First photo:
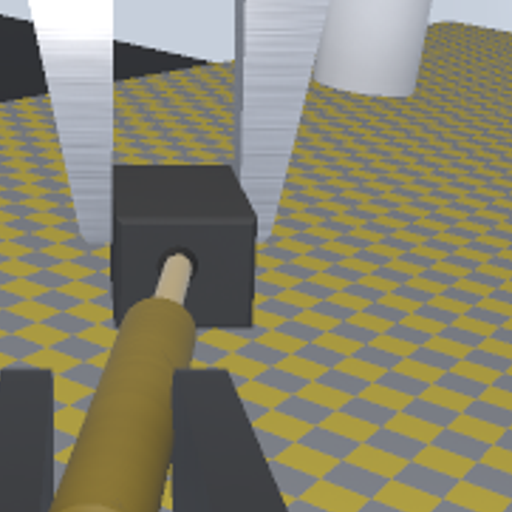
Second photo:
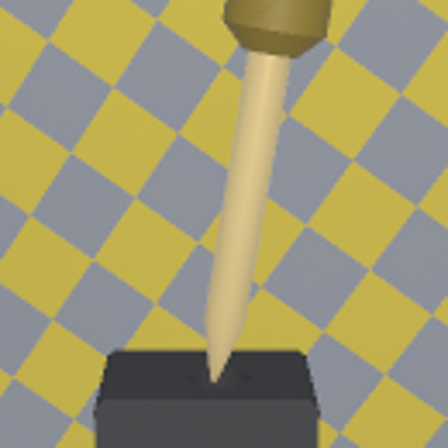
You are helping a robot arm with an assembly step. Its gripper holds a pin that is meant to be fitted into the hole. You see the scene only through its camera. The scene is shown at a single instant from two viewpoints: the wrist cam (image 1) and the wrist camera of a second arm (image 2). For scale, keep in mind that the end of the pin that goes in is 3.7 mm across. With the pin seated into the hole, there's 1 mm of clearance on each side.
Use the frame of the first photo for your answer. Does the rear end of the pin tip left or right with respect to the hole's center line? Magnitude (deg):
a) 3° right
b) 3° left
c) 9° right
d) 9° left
d
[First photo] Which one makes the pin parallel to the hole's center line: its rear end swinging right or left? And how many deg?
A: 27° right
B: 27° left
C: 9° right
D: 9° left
C
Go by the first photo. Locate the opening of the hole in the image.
(177, 266)
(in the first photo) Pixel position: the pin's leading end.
(181, 256)
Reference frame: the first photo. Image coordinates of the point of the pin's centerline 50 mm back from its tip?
(139, 398)
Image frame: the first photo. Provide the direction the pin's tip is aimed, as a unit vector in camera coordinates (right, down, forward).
[0.16, -0.32, 0.93]
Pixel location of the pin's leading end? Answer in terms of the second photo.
(214, 380)
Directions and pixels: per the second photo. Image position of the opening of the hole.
(218, 377)
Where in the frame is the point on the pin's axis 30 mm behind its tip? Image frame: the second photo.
(272, 40)
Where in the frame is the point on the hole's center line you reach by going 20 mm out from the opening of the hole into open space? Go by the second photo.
(219, 157)
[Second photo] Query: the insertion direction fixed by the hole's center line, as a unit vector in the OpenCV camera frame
[0.00, 0.95, 0.32]
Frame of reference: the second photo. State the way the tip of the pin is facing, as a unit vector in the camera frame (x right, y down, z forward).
[-0.16, 0.94, 0.31]
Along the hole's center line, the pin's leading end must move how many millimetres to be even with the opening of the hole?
0.2 mm
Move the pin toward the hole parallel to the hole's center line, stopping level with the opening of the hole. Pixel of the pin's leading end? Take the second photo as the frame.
(214, 382)
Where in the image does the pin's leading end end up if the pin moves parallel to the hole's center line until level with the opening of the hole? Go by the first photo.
(181, 256)
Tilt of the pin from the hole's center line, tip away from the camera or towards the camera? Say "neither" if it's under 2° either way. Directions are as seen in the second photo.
neither
